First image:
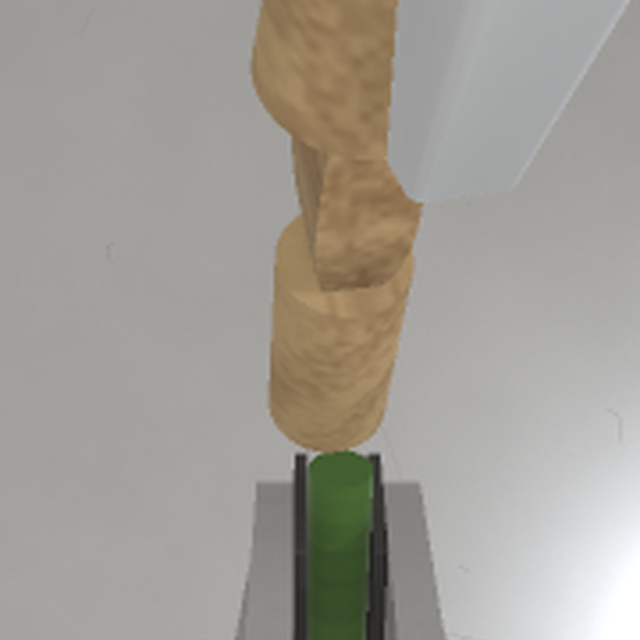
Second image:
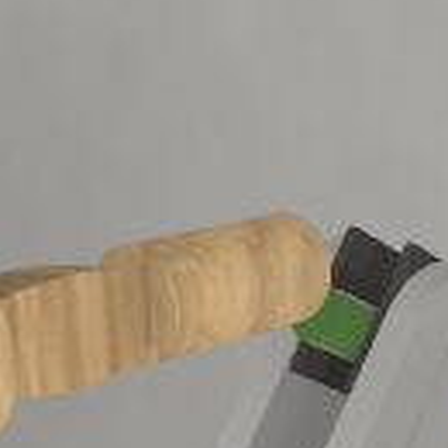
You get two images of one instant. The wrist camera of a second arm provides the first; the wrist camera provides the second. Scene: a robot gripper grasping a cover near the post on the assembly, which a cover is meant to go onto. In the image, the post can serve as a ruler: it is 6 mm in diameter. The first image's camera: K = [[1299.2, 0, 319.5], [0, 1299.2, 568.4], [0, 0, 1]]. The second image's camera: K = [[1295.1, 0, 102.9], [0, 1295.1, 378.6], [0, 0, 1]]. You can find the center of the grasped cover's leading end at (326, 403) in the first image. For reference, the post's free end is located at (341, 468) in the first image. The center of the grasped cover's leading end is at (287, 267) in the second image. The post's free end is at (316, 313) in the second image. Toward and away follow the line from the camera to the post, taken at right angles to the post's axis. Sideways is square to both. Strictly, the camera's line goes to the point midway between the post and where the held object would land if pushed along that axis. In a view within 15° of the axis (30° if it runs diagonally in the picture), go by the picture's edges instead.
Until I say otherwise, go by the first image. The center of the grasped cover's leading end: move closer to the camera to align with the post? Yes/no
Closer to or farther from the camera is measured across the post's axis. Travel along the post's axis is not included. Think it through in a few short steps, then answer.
The first image: leading end at (326, 403), post at (341, 468)
The second image: leading end at (287, 267), post at (316, 313)
Let g be the gap along the axis, d the offset away from the first image's camera, and s the offset to the right in the first image
s ≈ -1.4 mm
In the first image it looks 5.9 mm out along the axis: 0.81 g + 0.58 d = 5.9
In the second image it looks -2.9 mm across the axis (down is positive): -1.0 d - 0.04 s = -2.9
Solving: g = 5.2 mm, d = 3.0 mm
=> yes
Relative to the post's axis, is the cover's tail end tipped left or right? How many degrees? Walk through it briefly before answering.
Leading end at (326, 403)
30 mm back along its center line: (354, 176)
If it were straight, that would be at (332, 69)
The difference has a component of 24.1 px right
At about 13.68 px/mm, that's 24.1 / 13.68 = 1.8 mm
Its tail end leans asin(1.8 / 30) = 3° that way, so its leading end points left
=> 3° right
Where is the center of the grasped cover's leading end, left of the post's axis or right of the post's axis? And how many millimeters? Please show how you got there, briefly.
Leading end at (326, 403), post at (341, 468)
Gap along the axis ≈ 5.2 mm
Pushed straight on, it lands at (326, 450)
Its miss has a component of 15.5 px left
Scale that way ≈ 10.79 px/mm
Offset = 15.5 / 10.79 = 1.4 mm
=> 1.4 mm left
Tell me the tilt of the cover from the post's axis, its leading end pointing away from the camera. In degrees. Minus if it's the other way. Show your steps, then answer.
If it were straight, the cover would be seen about 57° from end-on
It's seen about 32° from end-on
Its tail end leans 57 - 32 = 25° closer to the camera, so its leading end points farther from the camera
=> 25
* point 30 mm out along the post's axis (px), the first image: (349, 151)
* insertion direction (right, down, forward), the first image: [-0.01, 0.76, 0.64]
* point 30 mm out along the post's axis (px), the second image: (114, 221)
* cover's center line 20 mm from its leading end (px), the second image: (139, 304)
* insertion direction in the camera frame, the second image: [0.67, 0.21, 0.71]
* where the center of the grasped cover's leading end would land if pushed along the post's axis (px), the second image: (317, 281)
